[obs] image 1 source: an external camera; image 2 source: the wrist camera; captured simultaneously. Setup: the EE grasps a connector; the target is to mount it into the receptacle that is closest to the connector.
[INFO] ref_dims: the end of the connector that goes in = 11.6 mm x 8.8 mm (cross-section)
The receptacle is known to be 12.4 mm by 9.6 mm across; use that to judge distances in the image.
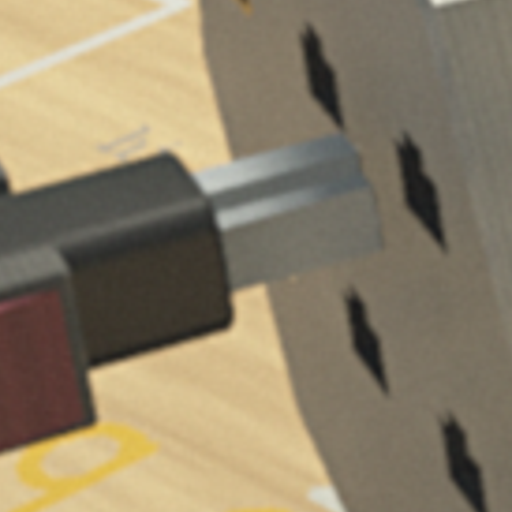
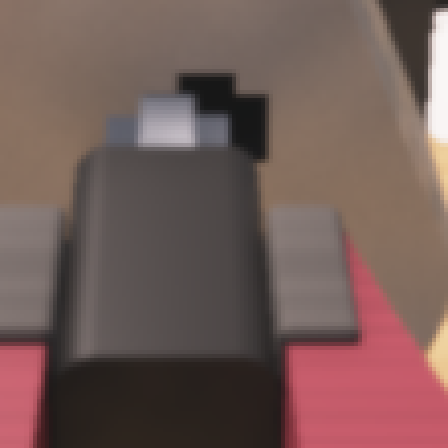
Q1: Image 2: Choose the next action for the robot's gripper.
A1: Move the connector 3.9 mm right. Then guide it straight in.
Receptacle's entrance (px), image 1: (420,195)
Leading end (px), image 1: (359,193)
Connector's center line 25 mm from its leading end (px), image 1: (99,268)
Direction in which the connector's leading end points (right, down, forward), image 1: [0.91, -0.25, 0.33]
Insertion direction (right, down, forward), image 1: [0.91, -0.25, 0.33]
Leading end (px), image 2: (166,146)
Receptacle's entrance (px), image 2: (206,128)
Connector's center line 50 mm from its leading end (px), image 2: (166,410)
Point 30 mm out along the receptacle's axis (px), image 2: (212,262)
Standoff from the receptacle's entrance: 4.7 mm
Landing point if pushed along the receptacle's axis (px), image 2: (166,128)
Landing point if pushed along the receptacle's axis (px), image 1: (407,180)
